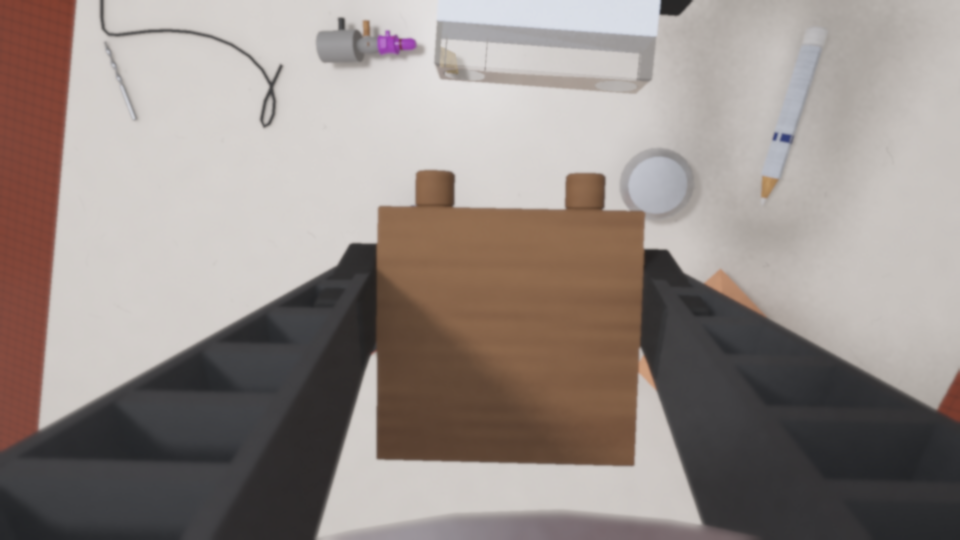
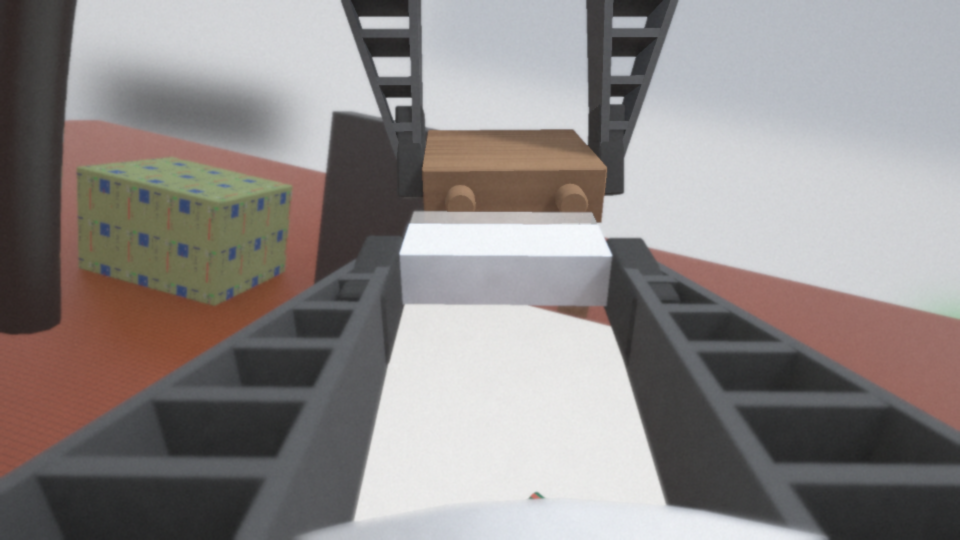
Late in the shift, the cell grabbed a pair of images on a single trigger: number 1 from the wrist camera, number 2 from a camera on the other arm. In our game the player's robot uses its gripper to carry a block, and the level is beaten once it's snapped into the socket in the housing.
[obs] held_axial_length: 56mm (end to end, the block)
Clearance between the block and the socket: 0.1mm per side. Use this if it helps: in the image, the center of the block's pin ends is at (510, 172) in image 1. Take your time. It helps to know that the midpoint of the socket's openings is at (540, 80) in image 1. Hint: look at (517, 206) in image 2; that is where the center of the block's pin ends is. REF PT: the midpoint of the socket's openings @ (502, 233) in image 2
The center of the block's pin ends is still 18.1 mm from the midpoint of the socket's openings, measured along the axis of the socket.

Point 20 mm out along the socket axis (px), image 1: (531, 183)
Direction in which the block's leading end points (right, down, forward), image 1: [0.02, -1.00, -0.08]
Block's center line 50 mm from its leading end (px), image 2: (502, 156)
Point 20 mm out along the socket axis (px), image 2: (500, 204)
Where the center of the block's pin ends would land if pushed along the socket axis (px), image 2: (520, 233)
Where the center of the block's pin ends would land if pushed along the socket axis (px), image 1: (517, 78)

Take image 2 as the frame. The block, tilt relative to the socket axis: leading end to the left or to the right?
Right

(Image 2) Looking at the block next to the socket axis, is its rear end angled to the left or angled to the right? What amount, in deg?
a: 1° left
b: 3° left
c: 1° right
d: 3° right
b

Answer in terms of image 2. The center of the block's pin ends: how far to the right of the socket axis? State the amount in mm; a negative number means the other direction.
+4.3

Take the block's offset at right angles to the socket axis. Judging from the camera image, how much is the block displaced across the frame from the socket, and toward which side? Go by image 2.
4.3 mm toward the right

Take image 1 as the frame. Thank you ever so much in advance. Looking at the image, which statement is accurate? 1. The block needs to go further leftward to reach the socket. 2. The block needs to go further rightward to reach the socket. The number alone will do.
2

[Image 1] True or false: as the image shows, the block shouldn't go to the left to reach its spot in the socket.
True
